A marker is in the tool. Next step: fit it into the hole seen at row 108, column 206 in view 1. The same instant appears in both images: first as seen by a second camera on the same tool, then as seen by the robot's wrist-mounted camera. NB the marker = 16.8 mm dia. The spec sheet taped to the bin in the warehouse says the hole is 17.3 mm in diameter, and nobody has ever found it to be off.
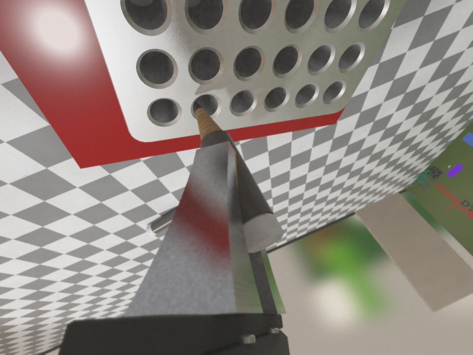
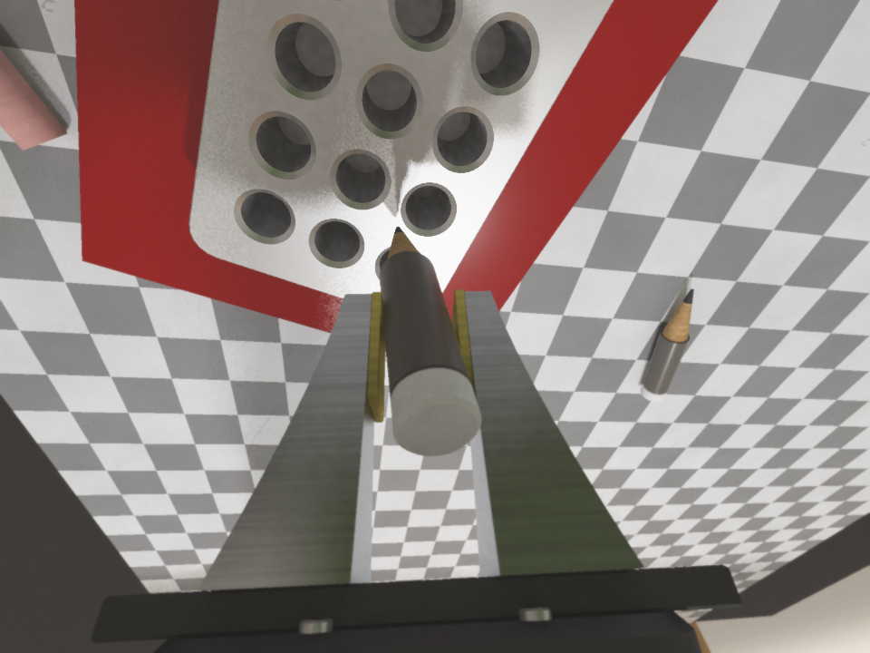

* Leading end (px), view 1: (195, 102)
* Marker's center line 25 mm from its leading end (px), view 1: (208, 129)
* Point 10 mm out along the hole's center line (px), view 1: (210, 117)
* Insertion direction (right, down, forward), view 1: [-0.35, -0.75, 0.55]
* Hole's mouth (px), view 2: (428, 210)
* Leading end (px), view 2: (397, 228)
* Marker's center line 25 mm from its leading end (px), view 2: (404, 260)
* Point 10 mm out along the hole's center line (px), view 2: (431, 222)
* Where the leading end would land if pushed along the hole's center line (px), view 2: (397, 221)
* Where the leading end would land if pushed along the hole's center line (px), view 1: (192, 97)
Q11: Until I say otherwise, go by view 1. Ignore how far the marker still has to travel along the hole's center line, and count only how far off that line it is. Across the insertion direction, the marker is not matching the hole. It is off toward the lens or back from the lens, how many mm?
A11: Toward the lens, 11.5 mm.
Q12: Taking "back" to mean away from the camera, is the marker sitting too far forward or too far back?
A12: too far forward
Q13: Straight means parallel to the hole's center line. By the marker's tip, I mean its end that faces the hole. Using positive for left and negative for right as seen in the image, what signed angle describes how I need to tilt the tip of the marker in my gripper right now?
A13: -2°
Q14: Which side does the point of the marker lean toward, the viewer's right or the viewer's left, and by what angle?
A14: The viewer's left, 2°
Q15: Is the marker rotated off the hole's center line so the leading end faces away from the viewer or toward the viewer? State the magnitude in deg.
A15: Toward, 3 degrees
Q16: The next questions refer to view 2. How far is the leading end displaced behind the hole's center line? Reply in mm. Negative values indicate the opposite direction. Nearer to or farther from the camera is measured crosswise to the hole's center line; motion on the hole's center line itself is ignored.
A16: 2.7
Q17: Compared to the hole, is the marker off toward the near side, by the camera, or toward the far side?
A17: Toward the far side, 2.7 mm.
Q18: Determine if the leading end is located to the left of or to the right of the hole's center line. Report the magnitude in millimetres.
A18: Left, 12.2 mm
